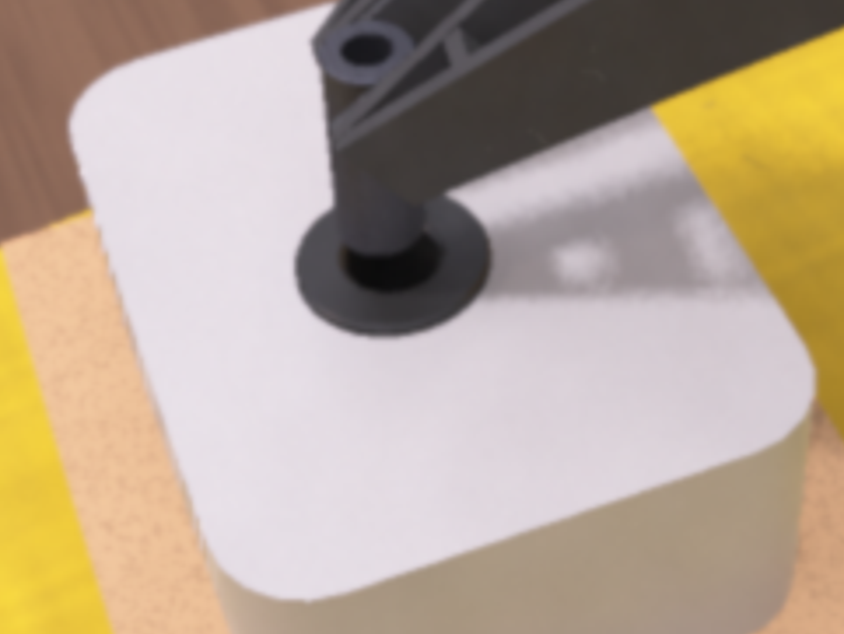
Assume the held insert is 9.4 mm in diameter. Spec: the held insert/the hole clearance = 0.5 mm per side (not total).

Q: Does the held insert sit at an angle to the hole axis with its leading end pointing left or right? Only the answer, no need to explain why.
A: left
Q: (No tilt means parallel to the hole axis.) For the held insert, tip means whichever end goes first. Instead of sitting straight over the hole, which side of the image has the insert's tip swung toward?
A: Left
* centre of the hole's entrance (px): [391, 253]
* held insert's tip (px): [380, 222]
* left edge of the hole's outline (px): [343, 260]
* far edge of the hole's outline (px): [387, 220]
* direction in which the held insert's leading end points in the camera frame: [-0.04, 0.61, 0.79]
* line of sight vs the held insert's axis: 45.4°
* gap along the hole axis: 4.9 mm
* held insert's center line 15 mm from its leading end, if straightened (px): [366, 116]
